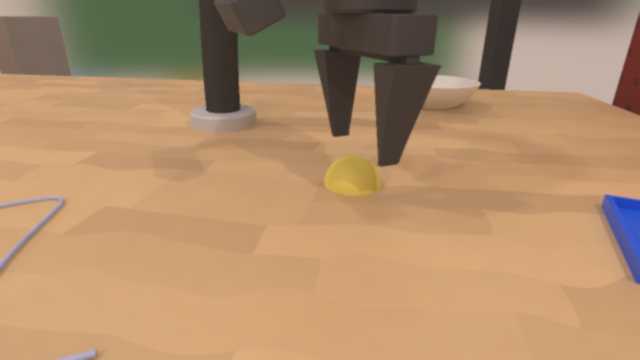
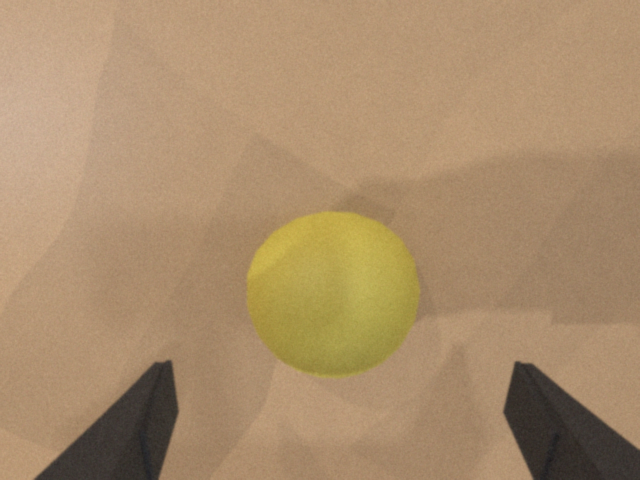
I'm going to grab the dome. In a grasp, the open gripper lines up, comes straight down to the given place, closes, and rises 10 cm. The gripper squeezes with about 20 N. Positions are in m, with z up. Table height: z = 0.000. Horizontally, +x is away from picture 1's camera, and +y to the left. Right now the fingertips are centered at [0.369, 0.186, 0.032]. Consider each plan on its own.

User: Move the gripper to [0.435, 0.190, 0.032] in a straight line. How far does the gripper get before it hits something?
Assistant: All the way

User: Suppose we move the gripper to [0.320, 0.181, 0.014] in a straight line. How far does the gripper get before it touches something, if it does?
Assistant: About 0.034 m
